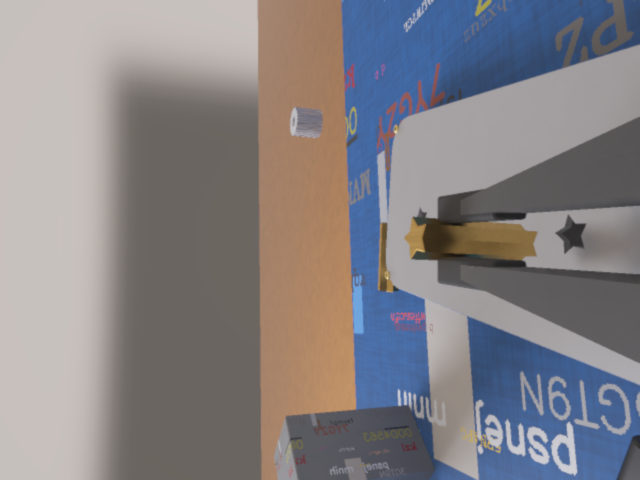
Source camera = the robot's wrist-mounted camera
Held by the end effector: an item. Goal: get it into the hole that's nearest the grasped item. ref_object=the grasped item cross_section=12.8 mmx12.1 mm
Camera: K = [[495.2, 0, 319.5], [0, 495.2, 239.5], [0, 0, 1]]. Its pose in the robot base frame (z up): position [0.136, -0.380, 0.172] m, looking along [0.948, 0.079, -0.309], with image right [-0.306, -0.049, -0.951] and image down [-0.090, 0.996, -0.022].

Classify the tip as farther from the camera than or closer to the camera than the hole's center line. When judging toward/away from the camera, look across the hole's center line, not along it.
farther
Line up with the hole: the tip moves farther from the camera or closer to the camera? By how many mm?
7 mm closer
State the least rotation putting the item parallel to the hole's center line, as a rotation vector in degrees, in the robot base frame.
[-2, 2, 0]
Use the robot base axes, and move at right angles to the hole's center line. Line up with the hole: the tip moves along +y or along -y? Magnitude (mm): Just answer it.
4 mm -y
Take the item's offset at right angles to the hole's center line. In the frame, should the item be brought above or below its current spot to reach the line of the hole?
Above
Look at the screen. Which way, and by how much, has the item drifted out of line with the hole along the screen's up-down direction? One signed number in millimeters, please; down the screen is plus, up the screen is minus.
+3 mm
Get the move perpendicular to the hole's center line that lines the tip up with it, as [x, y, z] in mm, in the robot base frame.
[-6.5, -3.8, 0.0]
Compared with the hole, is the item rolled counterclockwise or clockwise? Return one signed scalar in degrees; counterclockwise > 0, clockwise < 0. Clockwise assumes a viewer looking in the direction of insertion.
+5
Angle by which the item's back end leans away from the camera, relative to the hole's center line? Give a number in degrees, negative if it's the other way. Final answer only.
-3
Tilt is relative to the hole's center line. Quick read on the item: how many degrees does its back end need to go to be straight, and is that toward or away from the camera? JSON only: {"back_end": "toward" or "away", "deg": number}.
{"back_end": "away", "deg": 3}
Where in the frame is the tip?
(525, 243)
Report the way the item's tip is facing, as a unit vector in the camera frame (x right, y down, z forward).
[0.93, 0.05, 0.35]
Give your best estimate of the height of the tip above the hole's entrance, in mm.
12
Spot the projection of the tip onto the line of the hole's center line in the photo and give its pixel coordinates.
(541, 233)
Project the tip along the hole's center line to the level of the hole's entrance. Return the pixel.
(554, 244)
